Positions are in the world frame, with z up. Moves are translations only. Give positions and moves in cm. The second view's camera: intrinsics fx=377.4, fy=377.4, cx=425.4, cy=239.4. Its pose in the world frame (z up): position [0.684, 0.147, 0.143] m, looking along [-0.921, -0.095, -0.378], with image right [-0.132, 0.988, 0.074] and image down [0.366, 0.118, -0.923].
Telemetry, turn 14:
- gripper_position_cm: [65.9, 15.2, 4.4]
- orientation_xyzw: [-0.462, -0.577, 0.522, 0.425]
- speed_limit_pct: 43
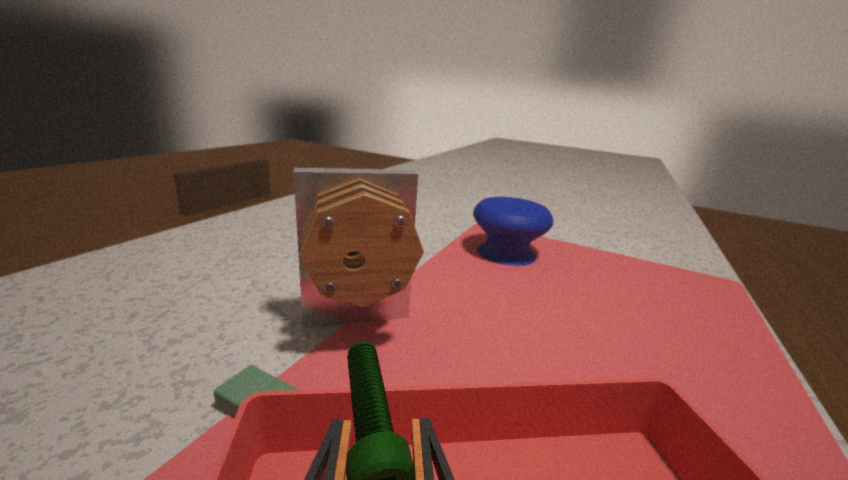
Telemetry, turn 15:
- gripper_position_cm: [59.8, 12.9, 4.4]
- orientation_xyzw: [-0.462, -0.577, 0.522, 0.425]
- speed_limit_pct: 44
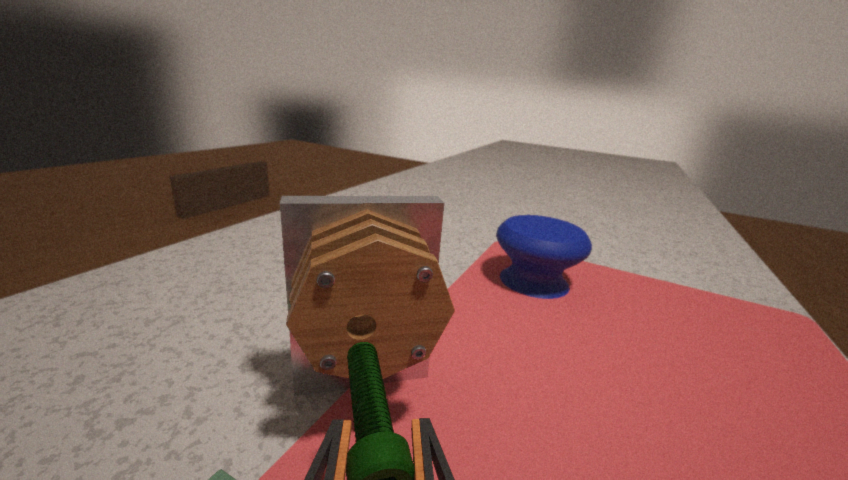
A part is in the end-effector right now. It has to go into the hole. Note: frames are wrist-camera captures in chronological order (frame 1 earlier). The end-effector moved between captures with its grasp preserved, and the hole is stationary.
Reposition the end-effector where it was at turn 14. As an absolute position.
[65.9, 15.2, 4.4]
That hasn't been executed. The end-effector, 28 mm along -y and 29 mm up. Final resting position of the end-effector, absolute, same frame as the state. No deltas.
[59.8, 10.1, 7.3]
